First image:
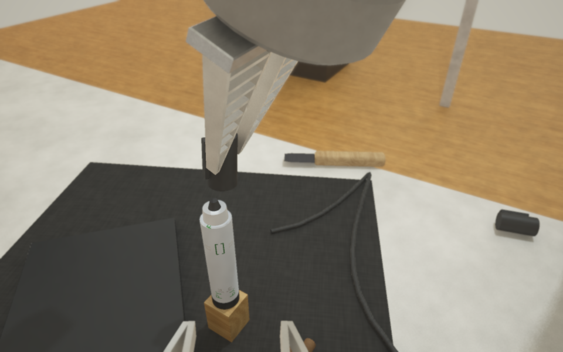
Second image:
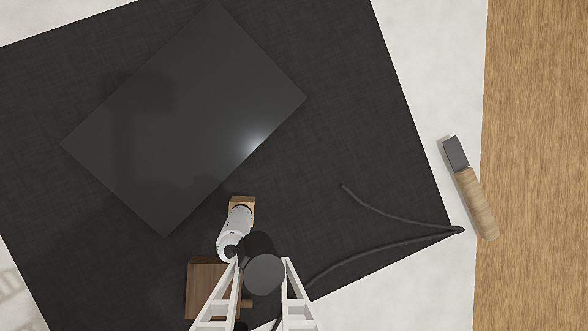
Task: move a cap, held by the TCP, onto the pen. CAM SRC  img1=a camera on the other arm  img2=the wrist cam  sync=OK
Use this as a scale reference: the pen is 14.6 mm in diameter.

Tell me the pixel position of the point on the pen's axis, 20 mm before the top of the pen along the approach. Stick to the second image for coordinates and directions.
(224, 272)
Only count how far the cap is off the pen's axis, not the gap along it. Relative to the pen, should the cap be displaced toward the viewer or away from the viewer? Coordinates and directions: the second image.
Away from the viewer
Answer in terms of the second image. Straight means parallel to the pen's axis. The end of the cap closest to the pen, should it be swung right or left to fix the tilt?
It should be swung right.
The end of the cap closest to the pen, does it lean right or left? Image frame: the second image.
It leans left.
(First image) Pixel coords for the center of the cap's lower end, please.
(222, 183)
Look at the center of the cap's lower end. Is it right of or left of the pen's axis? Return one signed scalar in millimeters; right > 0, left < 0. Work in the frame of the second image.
13
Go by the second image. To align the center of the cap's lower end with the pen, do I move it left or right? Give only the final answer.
Left
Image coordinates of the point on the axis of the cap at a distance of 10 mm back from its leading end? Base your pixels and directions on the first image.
(222, 168)
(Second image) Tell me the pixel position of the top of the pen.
(229, 254)
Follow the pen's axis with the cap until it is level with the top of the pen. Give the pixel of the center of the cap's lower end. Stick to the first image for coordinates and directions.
(222, 185)
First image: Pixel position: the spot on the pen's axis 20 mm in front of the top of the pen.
(209, 170)
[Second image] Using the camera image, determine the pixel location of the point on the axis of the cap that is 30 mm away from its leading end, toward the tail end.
(264, 273)
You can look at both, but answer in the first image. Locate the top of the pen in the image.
(213, 200)
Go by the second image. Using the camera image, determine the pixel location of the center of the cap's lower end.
(256, 246)
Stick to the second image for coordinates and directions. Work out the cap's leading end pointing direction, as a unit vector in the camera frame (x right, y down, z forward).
[-0.23, -0.05, 0.97]
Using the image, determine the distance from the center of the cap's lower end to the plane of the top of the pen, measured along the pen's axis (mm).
1 mm
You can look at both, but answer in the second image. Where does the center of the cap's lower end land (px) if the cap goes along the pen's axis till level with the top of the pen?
(256, 246)
